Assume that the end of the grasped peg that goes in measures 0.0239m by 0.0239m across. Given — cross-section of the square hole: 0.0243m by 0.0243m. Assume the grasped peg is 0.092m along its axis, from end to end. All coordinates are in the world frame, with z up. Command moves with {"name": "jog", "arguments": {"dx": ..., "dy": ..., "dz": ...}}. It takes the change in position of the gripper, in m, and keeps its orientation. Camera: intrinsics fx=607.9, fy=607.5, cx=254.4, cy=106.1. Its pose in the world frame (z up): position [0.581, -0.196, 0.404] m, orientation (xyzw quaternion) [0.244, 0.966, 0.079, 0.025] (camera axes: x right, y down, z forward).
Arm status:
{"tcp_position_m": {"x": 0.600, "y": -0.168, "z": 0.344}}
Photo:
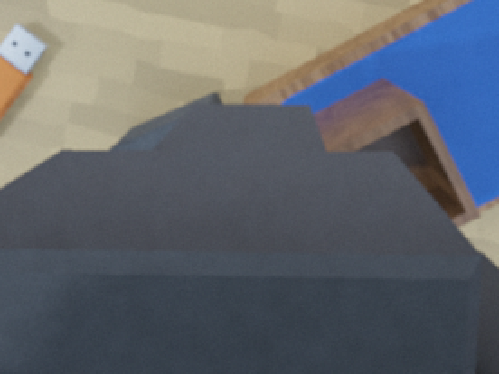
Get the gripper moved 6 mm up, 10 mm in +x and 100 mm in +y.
{"name": "jog", "arguments": {"dx": 0.010, "dy": 0.100, "dz": 0.006}}
